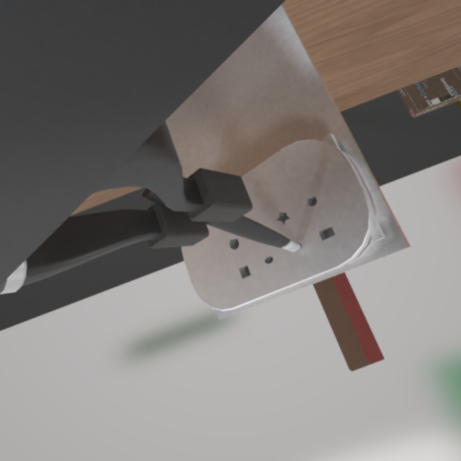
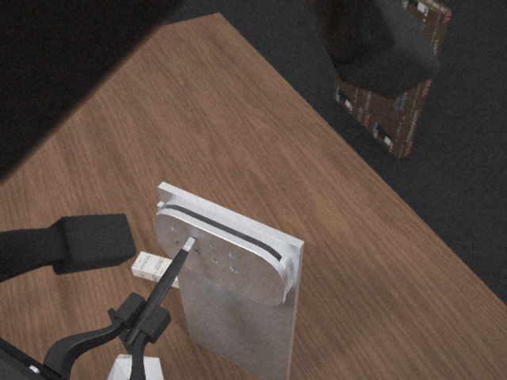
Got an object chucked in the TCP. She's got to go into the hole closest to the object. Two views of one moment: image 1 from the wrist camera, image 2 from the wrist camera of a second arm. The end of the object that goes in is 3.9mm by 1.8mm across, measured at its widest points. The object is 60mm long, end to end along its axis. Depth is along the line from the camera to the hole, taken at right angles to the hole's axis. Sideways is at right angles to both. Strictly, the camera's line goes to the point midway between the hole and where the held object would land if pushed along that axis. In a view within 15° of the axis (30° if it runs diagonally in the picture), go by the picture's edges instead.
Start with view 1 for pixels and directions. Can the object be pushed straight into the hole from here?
Not yet. Tilt the object's back end 16° down in the image and 5° toward the camera, pivoting on its leading end. Turn it 4° clockwise, as seen from its back end. Then guide it straight in.
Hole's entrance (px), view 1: (296, 247)
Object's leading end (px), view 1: (296, 248)
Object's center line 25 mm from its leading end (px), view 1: (250, 230)
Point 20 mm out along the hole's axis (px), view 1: (266, 251)
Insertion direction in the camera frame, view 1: [0.61, -0.01, 0.79]
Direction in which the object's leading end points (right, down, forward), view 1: [0.68, 0.26, 0.69]
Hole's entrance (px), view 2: (194, 238)
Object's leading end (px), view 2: (192, 238)
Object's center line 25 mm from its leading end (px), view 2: (167, 279)
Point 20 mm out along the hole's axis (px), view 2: (171, 265)
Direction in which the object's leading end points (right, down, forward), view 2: [0.47, -0.80, 0.37]
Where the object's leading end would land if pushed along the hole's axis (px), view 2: (193, 237)
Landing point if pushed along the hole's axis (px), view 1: (297, 248)
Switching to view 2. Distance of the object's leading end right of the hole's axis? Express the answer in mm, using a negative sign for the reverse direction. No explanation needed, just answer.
-0.5
